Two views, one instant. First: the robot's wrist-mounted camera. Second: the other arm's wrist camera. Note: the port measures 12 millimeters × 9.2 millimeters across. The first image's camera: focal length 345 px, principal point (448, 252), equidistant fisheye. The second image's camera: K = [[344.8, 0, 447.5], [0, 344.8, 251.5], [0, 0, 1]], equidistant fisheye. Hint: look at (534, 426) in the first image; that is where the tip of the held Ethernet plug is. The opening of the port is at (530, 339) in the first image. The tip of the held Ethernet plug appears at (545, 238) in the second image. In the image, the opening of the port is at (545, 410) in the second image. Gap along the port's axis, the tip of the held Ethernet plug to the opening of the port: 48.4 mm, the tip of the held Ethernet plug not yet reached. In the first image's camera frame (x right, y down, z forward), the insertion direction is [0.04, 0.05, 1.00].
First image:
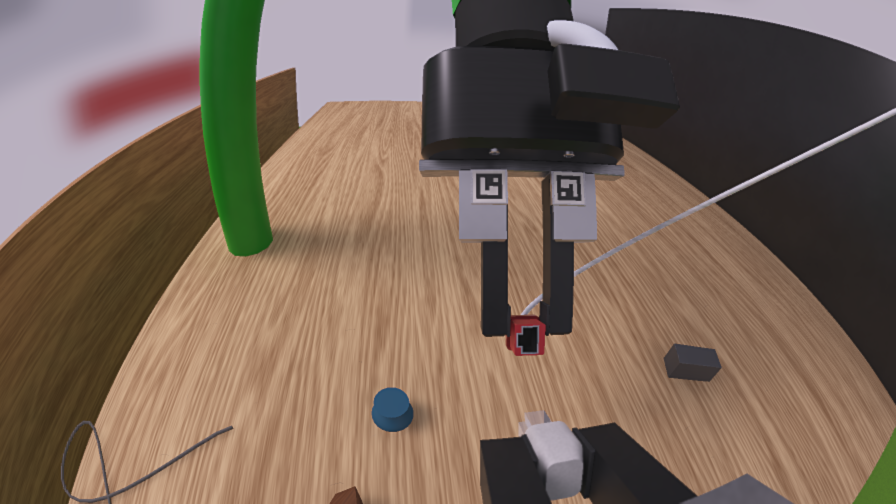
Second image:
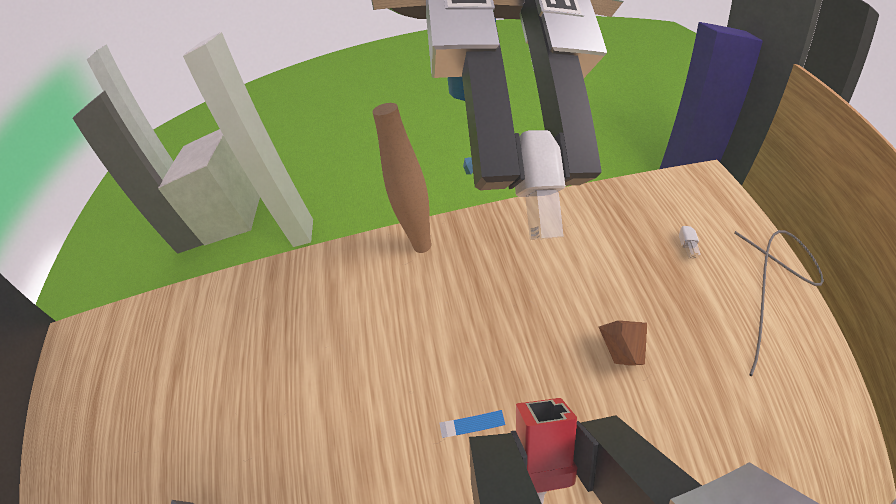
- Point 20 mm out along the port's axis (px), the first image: (539, 349)
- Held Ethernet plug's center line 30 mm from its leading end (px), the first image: (559, 472)
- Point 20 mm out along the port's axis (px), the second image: (546, 344)
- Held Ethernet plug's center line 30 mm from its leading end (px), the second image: (534, 148)
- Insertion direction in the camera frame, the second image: [0.05, 1.00, 0.00]
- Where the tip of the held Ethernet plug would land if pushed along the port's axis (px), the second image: (547, 382)
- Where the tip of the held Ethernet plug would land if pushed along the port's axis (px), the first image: (514, 382)
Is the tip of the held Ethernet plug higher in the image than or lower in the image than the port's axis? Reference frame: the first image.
Lower
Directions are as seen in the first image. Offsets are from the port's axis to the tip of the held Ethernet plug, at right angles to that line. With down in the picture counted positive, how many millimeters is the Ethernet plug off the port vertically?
20.5 mm
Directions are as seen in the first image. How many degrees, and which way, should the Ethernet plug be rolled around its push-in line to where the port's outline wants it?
4° clockwise.
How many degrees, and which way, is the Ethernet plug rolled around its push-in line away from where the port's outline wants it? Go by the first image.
4° counterclockwise.
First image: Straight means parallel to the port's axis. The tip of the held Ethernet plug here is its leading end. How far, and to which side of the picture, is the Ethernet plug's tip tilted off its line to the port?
2° to the left
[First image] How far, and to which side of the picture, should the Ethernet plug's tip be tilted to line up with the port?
2° to the right
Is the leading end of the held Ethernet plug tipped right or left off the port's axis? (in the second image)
Right
